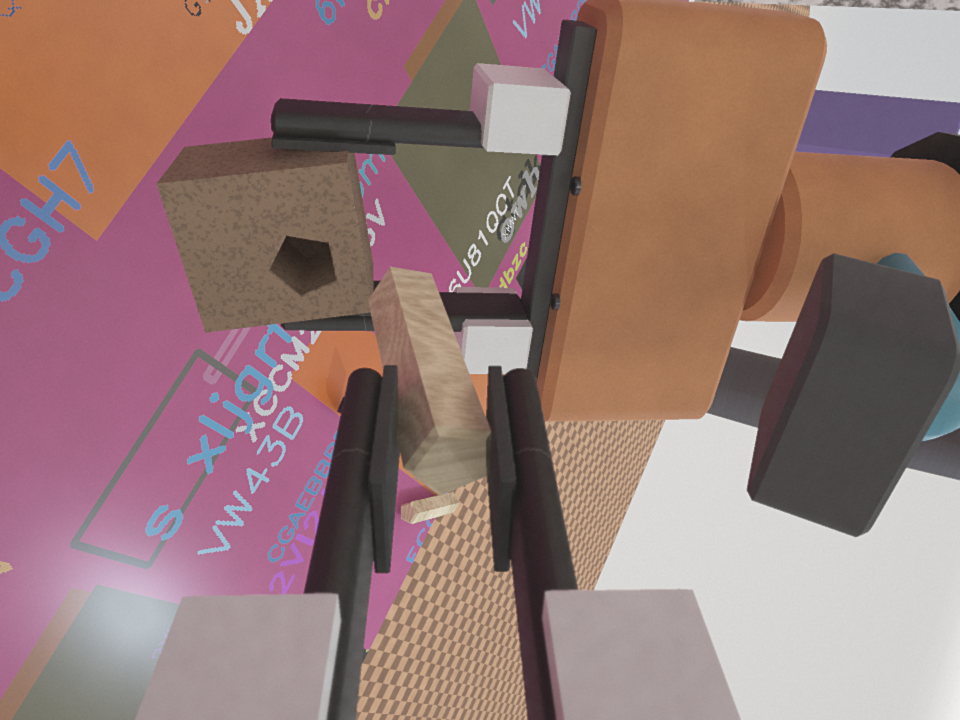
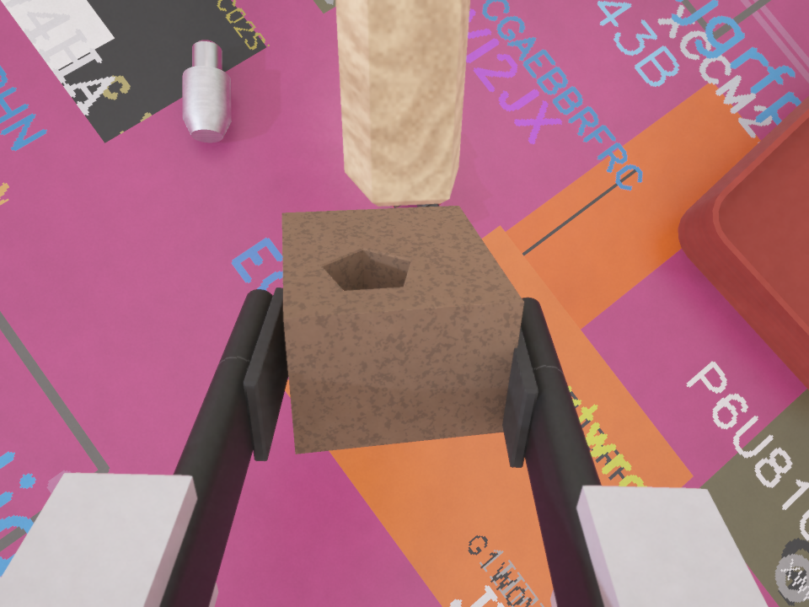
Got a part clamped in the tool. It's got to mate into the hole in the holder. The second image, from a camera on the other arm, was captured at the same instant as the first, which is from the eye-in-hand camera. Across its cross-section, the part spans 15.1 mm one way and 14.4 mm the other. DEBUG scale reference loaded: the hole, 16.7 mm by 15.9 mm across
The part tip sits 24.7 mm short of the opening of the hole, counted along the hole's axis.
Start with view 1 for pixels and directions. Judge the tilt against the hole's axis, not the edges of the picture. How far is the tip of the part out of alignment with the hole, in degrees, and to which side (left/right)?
6 degrees, left

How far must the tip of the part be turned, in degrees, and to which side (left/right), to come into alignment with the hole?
6 degrees, right

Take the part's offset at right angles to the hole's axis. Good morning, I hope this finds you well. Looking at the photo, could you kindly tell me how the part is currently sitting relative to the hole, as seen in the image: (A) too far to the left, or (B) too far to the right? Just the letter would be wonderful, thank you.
B

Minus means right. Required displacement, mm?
23.4 mm

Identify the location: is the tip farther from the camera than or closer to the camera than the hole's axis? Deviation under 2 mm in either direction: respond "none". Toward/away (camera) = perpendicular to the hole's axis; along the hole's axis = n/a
Closer

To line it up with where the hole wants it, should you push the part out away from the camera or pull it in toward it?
Push out

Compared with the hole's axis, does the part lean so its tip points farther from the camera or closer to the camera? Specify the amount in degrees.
1° closer

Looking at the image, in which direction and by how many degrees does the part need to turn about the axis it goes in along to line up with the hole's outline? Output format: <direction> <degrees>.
counterclockwise 3
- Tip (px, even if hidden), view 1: [403, 293]
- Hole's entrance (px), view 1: [304, 265]
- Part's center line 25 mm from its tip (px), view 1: [421, 353]
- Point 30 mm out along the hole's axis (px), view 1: [292, 324]
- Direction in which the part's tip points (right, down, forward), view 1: [-0.23, -0.55, 0.81]
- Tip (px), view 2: [404, 185]
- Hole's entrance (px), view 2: [368, 269]
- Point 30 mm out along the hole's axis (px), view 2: [368, 101]
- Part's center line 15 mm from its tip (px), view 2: [405, 66]
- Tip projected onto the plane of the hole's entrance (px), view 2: [399, 343]
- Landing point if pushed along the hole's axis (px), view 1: [400, 248]

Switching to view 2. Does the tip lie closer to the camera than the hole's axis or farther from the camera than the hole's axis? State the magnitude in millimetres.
23.9 mm closer

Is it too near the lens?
Yes
